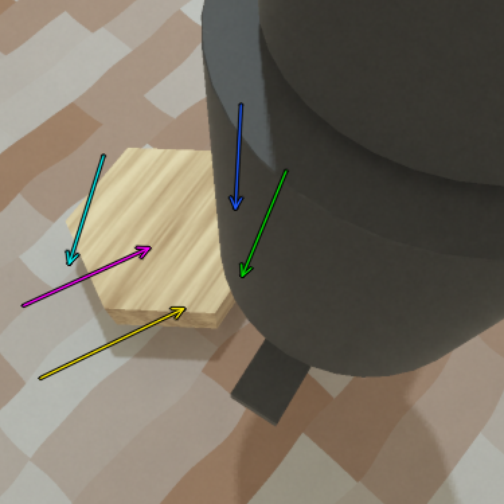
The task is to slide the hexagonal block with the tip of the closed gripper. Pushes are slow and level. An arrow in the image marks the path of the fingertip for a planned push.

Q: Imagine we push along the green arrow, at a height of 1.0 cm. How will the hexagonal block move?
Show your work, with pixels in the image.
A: The push goes from [286, 170] to [242, 275].
In the image, it goes mostly down.
The center of mass is at [171, 236].
The push's line passes right of the center of mass.
Pushing down, right of the center of mass, turns it clockwise.
Answer: It slides, and turns clockwise by about 30° (seen from above).
